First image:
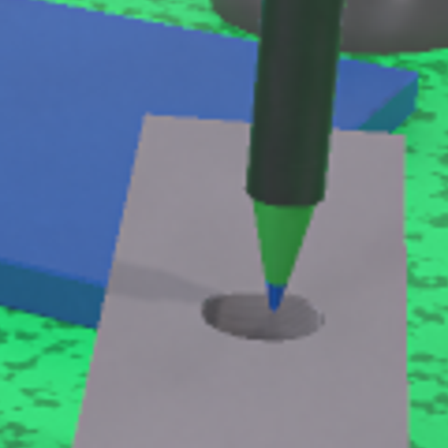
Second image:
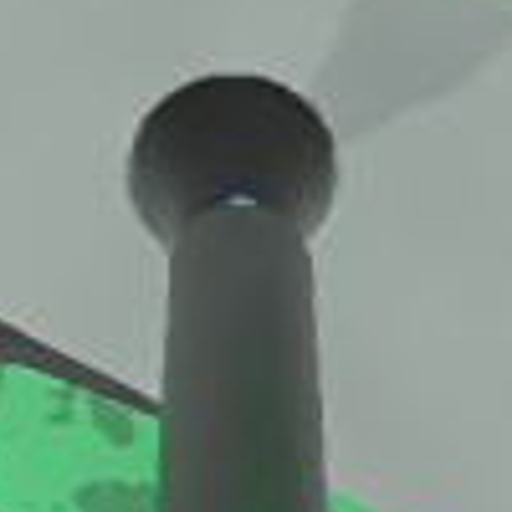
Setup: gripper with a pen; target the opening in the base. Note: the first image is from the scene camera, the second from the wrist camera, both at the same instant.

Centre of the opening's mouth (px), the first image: x=262, y=314
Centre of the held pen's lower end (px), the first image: x=273, y=309
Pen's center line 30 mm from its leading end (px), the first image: x=299, y=37
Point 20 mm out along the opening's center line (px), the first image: x=278, y=135
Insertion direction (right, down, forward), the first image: [-0.02, 0.90, 0.44]
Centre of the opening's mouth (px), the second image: x=233, y=175
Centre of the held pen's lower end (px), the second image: x=241, y=201
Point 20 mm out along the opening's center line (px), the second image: x=232, y=285
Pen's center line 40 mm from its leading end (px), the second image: x=241, y=453
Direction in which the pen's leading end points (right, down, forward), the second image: [0.01, -0.33, 0.94]
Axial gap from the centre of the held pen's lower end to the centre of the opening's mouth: 0.1 mm
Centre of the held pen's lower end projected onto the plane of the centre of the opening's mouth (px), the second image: x=241, y=200
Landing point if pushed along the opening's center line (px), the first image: x=273, y=310
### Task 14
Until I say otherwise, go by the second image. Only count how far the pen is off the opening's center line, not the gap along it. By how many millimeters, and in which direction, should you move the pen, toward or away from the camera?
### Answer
1.6 mm toward the camera
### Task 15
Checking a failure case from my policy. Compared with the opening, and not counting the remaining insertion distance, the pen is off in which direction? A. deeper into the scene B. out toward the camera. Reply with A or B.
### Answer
A
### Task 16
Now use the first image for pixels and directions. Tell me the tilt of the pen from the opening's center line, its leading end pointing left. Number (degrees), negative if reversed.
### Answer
0.0
